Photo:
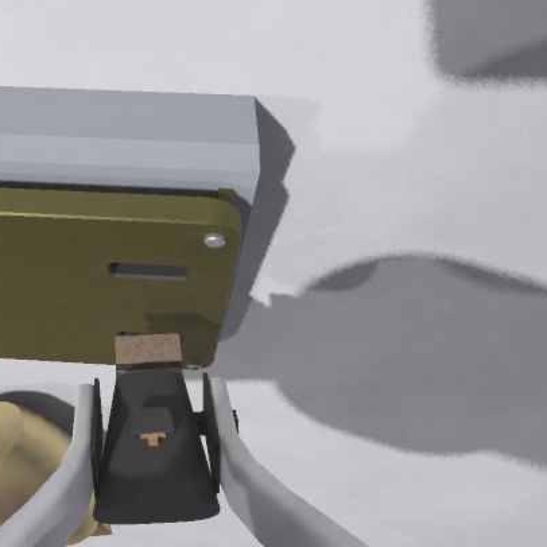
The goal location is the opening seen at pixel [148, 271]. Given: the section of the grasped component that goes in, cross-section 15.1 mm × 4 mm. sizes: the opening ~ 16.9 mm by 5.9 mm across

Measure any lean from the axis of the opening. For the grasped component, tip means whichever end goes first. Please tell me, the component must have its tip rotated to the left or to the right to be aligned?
To the right.
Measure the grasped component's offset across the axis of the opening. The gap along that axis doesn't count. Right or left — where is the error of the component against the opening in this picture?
Right
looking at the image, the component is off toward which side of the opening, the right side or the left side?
the right side
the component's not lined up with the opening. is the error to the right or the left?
to the right
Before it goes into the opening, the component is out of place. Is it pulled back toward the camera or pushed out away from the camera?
Pushed out
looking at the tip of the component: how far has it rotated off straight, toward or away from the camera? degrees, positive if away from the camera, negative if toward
+5°
